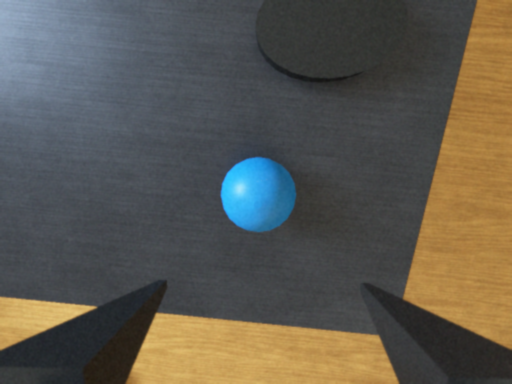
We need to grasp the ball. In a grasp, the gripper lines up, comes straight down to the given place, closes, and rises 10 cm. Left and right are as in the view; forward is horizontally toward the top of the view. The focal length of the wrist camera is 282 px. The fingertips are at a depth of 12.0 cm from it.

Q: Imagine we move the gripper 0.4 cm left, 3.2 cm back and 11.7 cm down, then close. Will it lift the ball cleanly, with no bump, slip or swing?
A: No.

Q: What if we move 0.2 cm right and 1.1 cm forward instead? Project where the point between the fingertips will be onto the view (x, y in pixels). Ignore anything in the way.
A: [266, 260]

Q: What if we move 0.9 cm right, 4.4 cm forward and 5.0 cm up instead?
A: [306, 231]
